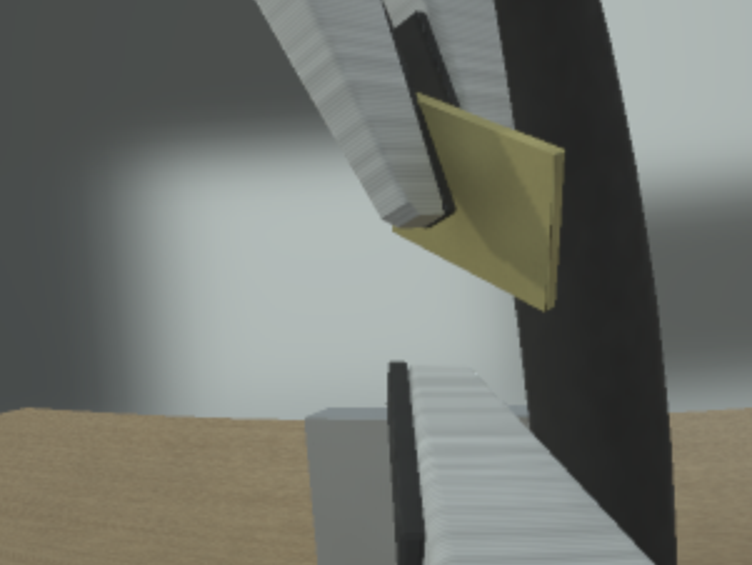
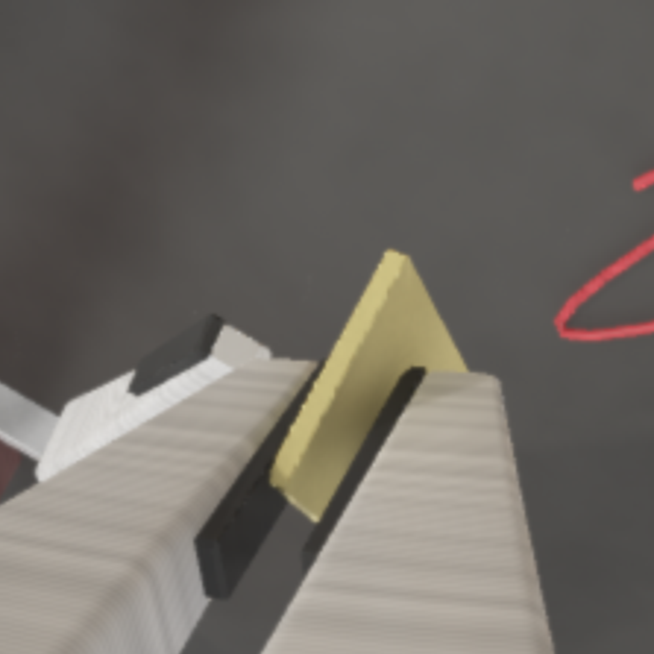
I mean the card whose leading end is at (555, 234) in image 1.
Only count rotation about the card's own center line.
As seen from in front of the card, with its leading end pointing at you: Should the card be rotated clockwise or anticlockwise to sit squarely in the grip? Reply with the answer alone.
Clockwise
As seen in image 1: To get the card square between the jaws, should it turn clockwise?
Yes
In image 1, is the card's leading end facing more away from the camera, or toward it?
Toward
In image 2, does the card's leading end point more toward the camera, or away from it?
Away
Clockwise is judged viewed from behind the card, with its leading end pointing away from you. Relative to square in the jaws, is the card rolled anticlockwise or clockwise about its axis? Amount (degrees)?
Clockwise, 20 deg
